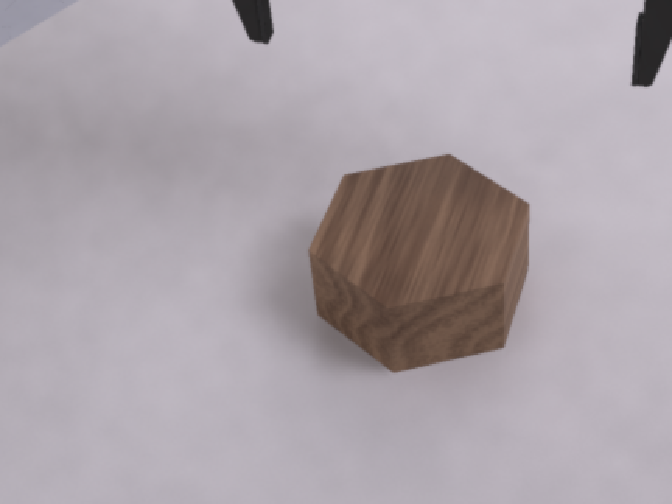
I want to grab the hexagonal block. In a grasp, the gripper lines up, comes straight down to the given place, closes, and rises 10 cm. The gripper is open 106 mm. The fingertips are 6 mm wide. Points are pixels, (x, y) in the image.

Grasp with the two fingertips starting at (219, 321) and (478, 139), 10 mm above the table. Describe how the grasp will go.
It slips out as the fingers close.
